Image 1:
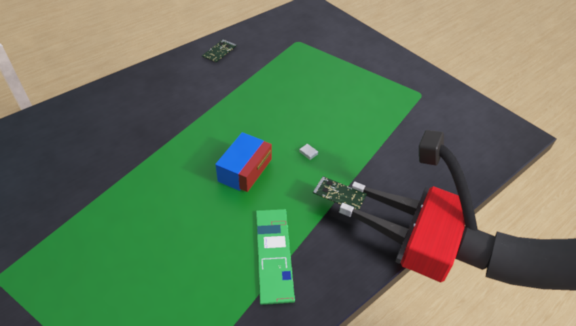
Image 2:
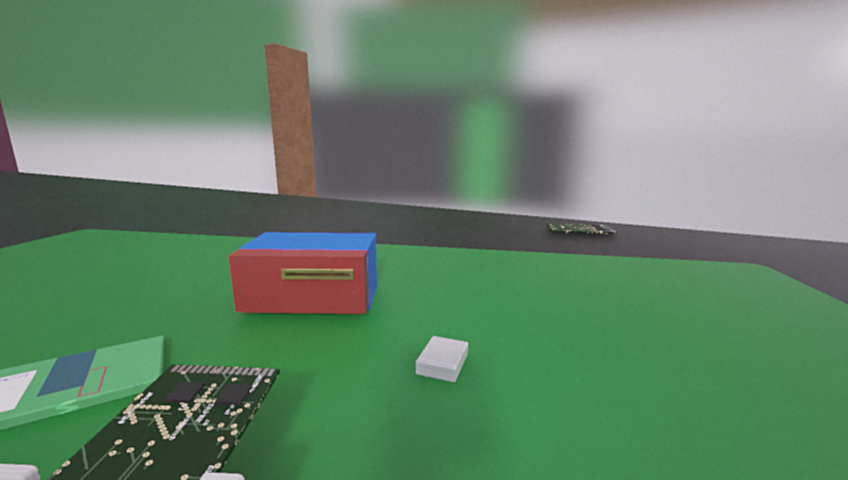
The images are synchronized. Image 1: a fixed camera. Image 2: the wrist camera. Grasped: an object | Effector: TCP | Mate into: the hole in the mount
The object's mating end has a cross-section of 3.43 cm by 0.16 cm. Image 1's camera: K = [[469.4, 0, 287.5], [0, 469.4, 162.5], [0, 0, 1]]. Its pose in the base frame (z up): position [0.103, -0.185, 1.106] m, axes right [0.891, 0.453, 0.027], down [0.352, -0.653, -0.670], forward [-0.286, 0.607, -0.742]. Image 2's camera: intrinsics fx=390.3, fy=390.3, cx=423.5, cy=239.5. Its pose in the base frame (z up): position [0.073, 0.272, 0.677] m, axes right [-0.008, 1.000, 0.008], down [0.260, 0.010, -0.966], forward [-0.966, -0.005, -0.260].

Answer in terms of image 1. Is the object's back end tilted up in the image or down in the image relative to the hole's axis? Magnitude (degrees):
0°
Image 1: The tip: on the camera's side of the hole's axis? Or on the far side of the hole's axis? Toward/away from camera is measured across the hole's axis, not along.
Camera's side
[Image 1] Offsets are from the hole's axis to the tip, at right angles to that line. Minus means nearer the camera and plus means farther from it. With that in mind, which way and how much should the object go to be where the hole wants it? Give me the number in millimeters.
+3.3 mm
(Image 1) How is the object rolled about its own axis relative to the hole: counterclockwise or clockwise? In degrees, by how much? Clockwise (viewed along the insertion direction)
2° clockwise
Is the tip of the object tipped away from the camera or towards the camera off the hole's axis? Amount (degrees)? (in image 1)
1° towards
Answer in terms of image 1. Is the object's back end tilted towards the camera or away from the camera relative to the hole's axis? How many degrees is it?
1° away
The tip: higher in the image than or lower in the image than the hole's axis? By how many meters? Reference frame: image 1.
0.0041 m lower
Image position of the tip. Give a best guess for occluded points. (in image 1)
x=317, y=184
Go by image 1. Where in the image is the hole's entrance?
x=264, y=159
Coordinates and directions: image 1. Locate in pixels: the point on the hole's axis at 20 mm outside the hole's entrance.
x=276, y=164
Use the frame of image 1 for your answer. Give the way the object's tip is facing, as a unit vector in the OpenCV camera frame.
[-0.89, -0.36, 0.28]
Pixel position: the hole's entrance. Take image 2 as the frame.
x=317, y=274
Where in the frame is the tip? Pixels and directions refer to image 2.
x=226, y=368
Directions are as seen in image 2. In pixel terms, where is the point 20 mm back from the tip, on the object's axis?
x=190, y=411
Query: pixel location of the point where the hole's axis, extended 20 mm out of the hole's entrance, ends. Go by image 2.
x=305, y=288
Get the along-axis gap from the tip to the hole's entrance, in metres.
0.0872
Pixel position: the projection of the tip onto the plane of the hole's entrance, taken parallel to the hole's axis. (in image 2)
x=307, y=274
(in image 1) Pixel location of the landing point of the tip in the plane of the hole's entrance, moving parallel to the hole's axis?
x=262, y=162
